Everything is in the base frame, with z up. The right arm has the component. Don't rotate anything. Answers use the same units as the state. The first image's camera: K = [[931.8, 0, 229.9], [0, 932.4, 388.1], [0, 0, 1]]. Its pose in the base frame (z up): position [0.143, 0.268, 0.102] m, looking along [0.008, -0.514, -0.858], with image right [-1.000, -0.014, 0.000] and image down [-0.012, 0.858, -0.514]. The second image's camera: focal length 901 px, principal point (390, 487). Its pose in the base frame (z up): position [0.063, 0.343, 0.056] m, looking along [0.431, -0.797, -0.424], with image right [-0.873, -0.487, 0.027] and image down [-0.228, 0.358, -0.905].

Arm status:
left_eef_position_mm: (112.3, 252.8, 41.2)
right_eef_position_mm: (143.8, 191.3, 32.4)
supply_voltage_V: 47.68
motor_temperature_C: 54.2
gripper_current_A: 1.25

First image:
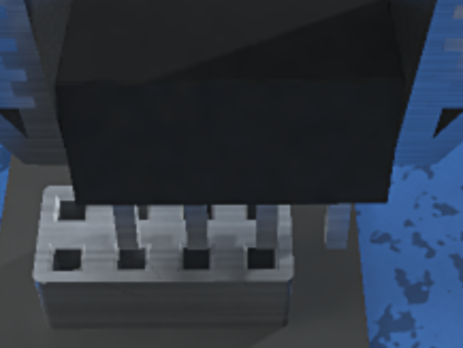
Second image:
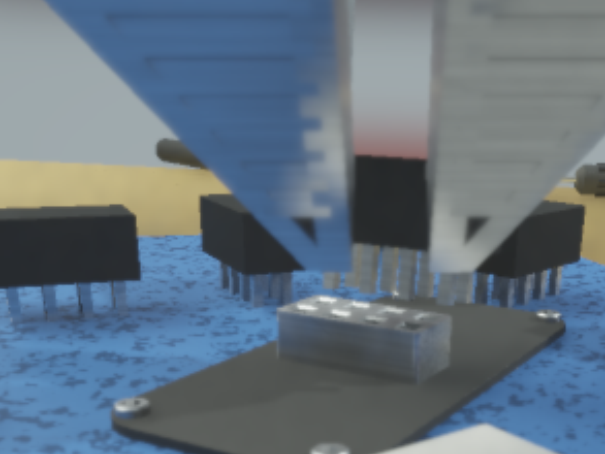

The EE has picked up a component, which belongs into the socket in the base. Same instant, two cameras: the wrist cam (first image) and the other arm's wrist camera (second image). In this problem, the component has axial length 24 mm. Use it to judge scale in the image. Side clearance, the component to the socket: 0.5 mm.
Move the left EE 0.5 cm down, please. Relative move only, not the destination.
(0.0, 0.0, -5.0)
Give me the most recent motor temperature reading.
54.2 C
